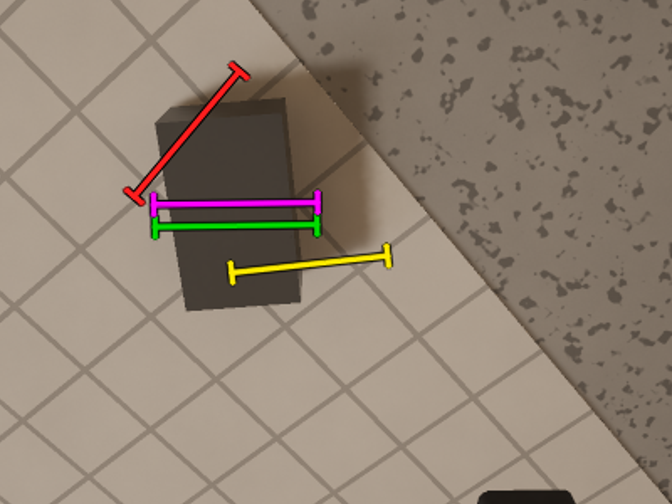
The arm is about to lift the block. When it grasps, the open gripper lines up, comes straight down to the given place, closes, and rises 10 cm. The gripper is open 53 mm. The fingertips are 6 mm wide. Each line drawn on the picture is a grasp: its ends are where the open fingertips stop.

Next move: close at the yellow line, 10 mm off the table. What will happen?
A finger hits the block on the way in.
